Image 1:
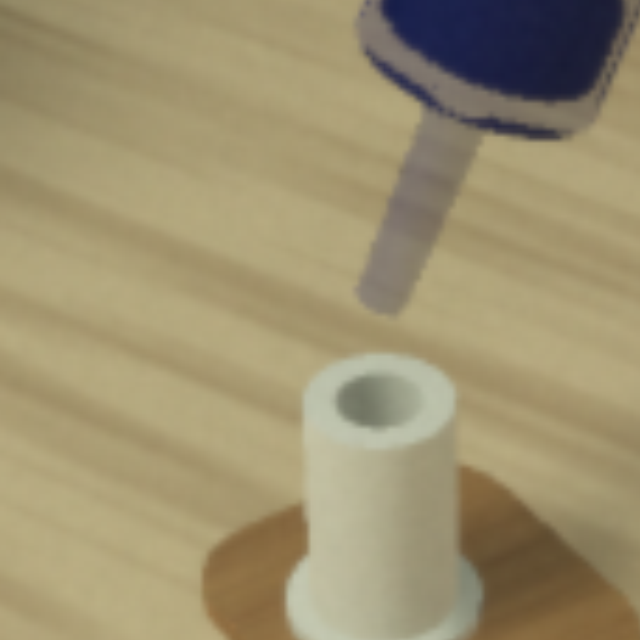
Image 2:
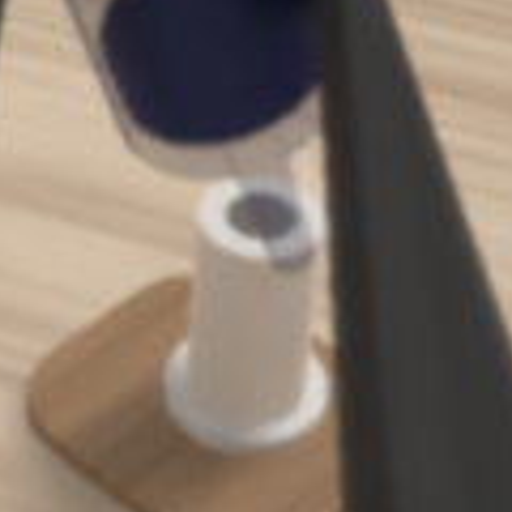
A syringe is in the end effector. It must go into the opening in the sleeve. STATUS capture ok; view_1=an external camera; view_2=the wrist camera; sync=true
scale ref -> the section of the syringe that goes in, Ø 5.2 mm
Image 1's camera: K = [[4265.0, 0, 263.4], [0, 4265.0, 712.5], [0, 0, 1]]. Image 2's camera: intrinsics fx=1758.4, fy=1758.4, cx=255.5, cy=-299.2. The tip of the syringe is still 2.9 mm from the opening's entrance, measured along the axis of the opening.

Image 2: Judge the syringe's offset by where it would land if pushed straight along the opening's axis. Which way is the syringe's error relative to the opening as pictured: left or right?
Right
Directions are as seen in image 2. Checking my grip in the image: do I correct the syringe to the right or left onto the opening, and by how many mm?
Left, 3 mm
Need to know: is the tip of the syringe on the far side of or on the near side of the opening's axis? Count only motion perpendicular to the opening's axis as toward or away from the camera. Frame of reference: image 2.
Near side
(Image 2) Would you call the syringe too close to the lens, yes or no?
Yes
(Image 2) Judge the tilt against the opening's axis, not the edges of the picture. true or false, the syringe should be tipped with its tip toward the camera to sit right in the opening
true
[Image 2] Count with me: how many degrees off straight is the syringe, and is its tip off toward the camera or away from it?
14 degrees, away from the camera.
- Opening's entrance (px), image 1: [379, 400]
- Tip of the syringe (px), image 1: [379, 300]
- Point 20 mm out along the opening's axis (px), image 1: [374, 194]
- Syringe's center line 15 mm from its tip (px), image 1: [444, 146]
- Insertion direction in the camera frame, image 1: [0.04, 0.74, 0.67]
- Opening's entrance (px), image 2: [261, 215]
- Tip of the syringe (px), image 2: [293, 255]
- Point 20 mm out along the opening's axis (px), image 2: [278, 37]
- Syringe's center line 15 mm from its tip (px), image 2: [253, 143]
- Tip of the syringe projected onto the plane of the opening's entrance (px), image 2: [290, 280]
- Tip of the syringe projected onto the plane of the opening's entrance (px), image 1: [380, 329]
